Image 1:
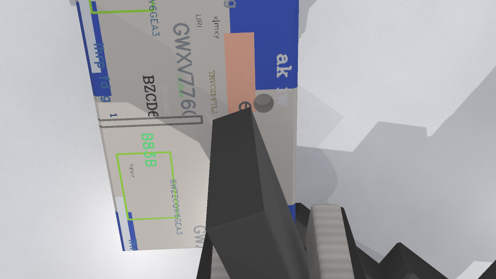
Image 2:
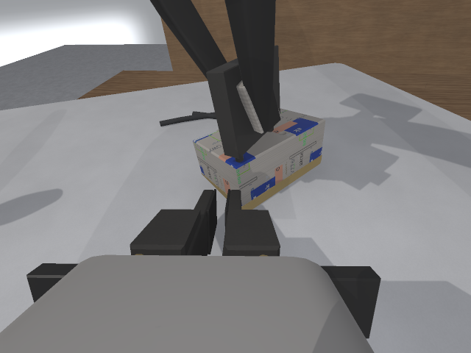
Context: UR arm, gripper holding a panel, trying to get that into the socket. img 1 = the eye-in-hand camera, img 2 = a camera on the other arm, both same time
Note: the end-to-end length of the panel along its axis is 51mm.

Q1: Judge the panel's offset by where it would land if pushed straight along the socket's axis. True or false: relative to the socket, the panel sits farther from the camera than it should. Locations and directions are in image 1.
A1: True
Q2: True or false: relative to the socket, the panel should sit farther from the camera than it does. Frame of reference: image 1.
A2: False
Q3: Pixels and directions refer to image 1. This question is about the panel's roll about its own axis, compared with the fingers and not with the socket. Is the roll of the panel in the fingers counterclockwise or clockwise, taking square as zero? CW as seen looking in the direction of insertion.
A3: Counterclockwise
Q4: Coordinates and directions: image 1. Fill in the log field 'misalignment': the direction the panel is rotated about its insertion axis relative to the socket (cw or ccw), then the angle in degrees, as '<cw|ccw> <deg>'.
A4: ccw 18
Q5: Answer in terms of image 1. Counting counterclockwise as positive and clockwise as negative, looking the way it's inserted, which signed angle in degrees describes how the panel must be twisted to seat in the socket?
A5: -18°
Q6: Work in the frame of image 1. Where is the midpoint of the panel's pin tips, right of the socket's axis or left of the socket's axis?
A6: Left
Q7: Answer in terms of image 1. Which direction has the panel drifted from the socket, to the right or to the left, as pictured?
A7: It has drifted to the left.
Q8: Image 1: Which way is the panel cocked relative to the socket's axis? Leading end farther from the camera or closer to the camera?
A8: Closer
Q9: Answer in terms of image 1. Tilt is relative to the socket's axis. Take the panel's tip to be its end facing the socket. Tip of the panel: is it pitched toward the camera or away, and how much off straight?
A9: Toward, 2°
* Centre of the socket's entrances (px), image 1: (264, 167)
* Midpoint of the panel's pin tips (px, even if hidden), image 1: (262, 180)
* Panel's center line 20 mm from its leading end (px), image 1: (268, 223)
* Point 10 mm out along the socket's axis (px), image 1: (267, 184)
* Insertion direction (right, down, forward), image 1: [-0.03, -0.41, 0.91]
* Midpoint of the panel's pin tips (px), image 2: (256, 144)
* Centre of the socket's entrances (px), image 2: (261, 143)
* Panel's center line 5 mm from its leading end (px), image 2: (255, 137)
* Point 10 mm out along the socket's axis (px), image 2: (260, 129)
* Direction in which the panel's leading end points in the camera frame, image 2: [0.16, 0.77, 0.62]
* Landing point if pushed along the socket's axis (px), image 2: (256, 145)
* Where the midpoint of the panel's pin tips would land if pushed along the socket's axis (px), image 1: (262, 179)
